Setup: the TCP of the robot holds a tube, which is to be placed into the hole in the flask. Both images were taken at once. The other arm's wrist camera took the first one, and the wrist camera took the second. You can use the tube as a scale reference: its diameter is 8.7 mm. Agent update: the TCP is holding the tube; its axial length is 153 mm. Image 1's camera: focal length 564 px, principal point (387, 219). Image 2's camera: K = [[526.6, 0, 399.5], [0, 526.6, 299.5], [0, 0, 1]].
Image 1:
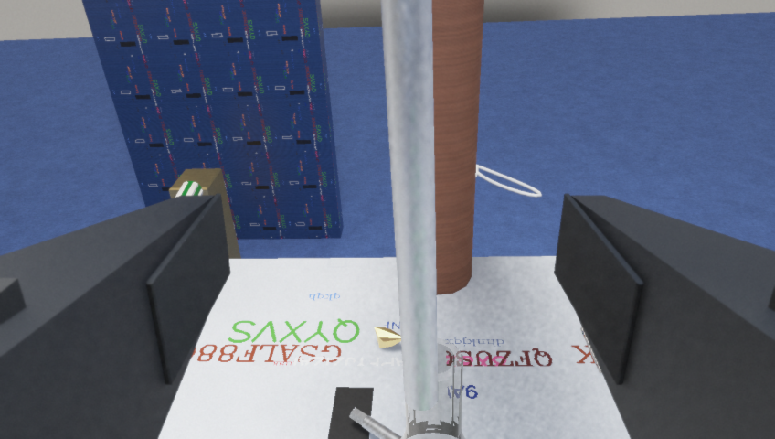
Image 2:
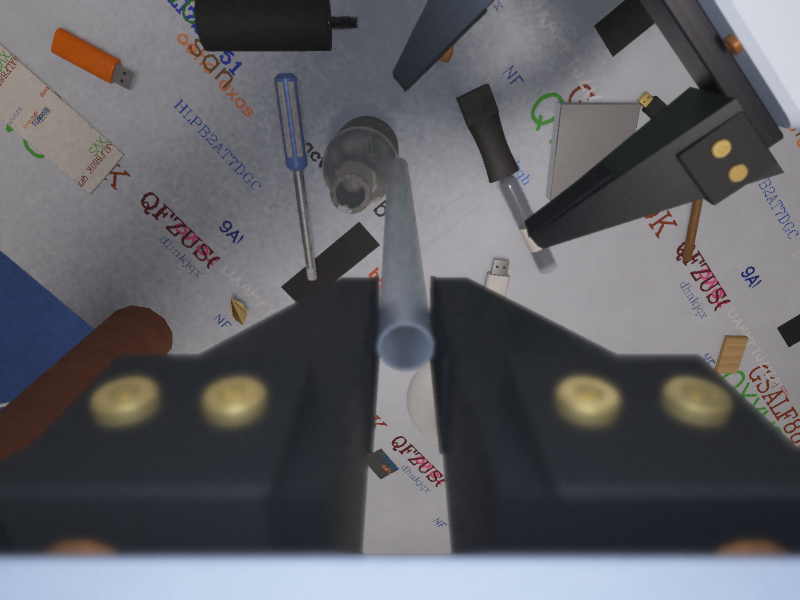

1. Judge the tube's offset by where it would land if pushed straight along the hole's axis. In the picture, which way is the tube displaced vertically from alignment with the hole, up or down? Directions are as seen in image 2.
Up
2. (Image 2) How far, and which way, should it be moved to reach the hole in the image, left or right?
21 mm left
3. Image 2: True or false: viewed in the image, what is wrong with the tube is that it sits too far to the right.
True
